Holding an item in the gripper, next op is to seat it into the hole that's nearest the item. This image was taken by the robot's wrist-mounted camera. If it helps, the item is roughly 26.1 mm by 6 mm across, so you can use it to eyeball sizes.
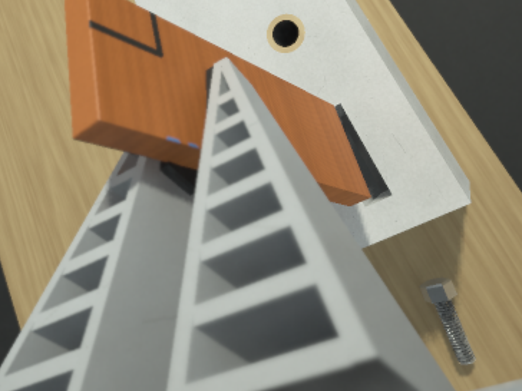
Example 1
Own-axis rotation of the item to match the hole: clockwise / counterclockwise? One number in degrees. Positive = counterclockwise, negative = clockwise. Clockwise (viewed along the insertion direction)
2

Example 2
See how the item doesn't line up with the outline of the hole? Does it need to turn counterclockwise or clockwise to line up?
counterclockwise

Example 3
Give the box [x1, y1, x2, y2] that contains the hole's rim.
[315, 103, 392, 207]

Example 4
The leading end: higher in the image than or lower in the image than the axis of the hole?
Higher

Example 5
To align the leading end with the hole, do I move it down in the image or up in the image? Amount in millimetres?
1 mm down

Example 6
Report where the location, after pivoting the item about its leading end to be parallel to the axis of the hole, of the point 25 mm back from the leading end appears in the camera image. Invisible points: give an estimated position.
(317, 160)

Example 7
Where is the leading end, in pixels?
(341, 153)

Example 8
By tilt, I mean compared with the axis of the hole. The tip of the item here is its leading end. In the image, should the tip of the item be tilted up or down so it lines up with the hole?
up

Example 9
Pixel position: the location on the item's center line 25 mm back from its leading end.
(289, 133)

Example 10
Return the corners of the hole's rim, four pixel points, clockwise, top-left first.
(315, 116), (340, 103), (392, 195), (365, 207)

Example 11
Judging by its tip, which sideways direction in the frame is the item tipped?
Right

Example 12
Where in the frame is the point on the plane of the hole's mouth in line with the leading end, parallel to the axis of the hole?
(352, 150)

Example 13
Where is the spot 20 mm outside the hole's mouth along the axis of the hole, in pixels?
(337, 158)

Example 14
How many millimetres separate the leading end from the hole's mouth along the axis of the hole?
Unclear when looking along the axis: probably 8 to 25 mm. A look from the side would settle it.

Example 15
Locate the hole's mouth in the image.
(352, 154)

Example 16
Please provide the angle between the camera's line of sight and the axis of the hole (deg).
11
